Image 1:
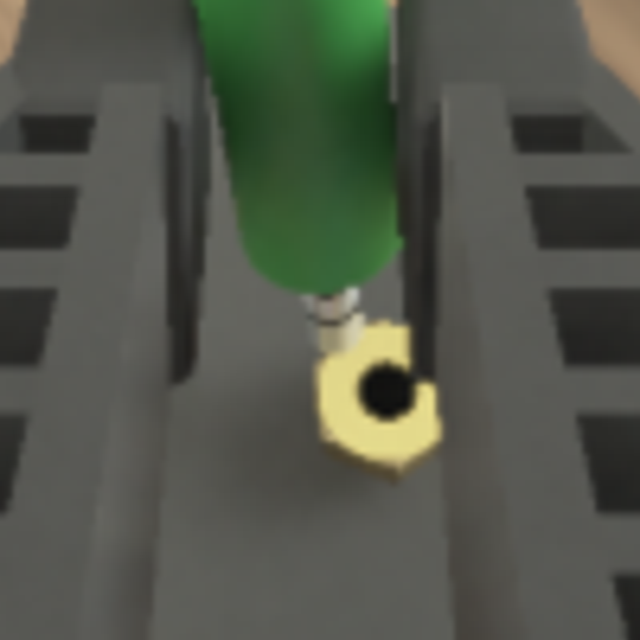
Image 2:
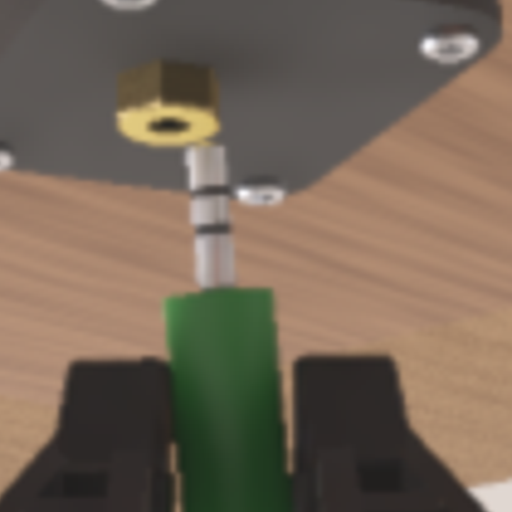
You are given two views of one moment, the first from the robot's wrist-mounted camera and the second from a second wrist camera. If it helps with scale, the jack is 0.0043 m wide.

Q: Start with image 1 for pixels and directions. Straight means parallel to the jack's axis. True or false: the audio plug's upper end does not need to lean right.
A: false

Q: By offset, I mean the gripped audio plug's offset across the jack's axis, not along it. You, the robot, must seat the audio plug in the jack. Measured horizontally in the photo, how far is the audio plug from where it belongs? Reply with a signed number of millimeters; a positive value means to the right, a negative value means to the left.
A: -3.7 mm

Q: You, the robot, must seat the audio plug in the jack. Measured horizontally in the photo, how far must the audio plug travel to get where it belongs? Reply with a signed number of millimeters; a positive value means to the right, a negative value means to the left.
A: +3.7 mm

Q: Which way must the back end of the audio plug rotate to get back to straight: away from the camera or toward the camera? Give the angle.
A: Toward the camera, 13°

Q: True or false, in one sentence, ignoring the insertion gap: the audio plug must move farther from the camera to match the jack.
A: False, it must not move farther from the camera.

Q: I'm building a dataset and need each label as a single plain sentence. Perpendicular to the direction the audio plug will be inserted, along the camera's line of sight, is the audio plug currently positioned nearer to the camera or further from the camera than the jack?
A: It is positioned further from the camera.

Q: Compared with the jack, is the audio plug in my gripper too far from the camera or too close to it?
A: It's too far from the camera.
